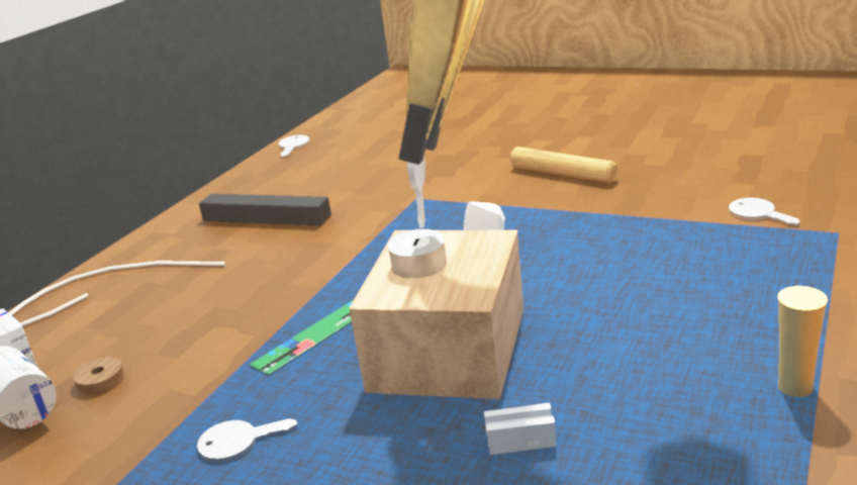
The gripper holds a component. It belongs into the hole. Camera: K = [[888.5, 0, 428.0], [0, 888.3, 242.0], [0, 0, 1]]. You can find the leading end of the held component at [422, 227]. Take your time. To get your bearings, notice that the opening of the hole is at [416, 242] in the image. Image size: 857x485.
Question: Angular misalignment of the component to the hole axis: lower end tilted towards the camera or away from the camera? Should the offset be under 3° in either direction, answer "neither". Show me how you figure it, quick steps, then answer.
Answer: If it were straight, the component would be seen about 65° from end-on
It's seen about 75° from end-on
Its rear end leans 75 - 65 = 10° away from the camera, so its lower end points towards the camera
Final answer: towards
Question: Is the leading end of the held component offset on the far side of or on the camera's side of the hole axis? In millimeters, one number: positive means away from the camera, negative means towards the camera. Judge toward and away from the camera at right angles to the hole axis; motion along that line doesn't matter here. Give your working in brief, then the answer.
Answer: Lower end at [422, 227], hole at [416, 242]
Gap along the axis ≈ 7.0 mm
Pushed straight in, it lands at [423, 239]
Its miss has a component of 1.5 px away from the camera
Scale that way ≈ 0.87 px/mm
Offset = 1.5 / 0.87 = 1.7 mm
Final answer: 1.7
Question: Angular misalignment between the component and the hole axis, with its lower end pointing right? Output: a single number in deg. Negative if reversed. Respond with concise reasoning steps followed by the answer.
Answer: Lower end at [422, 227]
30 mm back along its center line: [416, 169]
If it were straight, that would be at [414, 172]
The difference has a component of 3.0 px right
At about 2.04 px/mm, that's 3.0 / 2.04 = 1.5 mm
Its rear end leans asin(1.5 / 30) = 3° that way, so its lower end points left
Final answer: -3
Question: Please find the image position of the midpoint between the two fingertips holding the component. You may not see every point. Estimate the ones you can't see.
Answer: [417, 153]
